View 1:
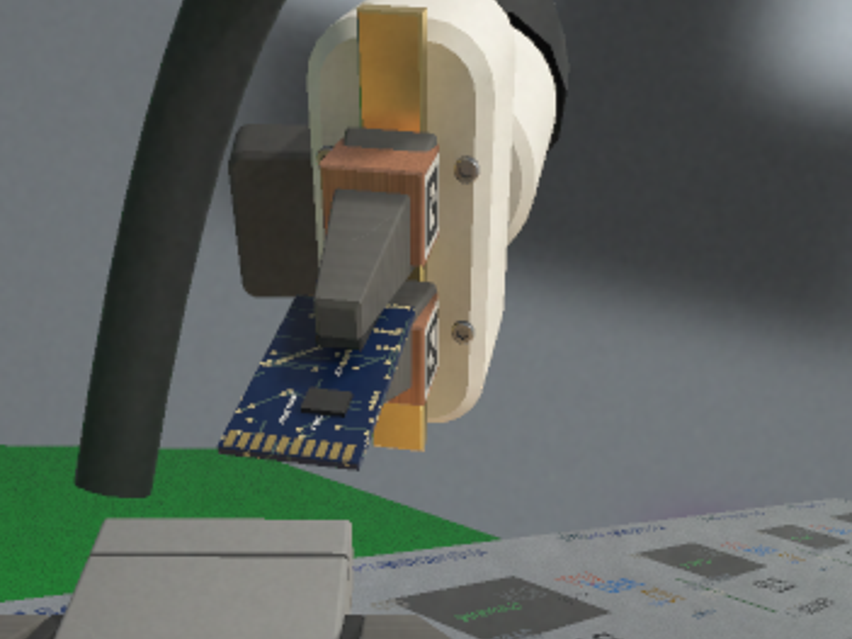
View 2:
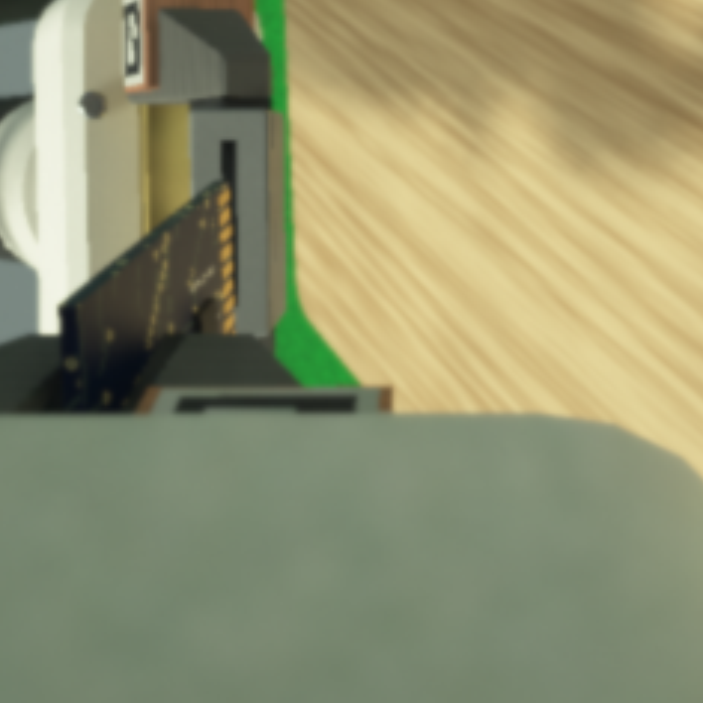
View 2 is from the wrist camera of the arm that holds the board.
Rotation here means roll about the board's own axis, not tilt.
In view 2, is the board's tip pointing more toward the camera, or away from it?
away

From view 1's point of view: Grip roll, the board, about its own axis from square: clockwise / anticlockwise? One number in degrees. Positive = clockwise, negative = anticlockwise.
1

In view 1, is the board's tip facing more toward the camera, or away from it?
toward
